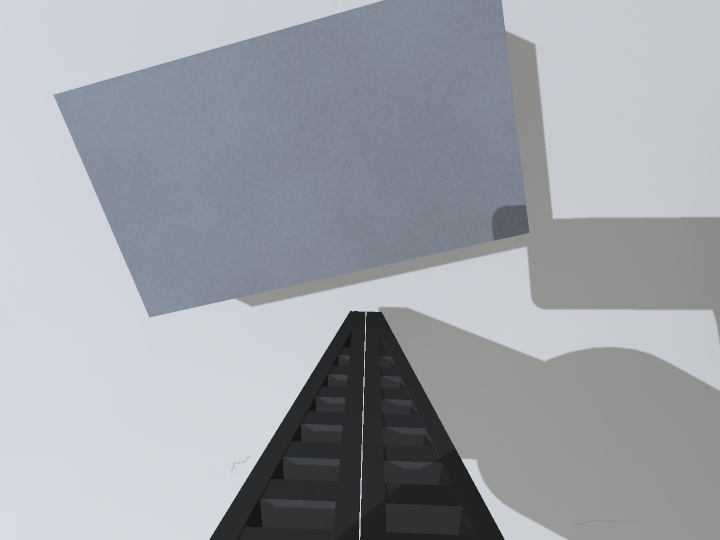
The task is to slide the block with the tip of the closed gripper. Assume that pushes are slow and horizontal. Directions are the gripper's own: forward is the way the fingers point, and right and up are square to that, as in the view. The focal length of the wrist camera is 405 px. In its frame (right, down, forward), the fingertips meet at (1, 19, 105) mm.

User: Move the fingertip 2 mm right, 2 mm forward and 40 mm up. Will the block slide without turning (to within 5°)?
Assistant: No.

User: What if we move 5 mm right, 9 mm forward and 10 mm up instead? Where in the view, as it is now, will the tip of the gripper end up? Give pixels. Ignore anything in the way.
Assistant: (384, 292)

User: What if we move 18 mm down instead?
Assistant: (363, 398)
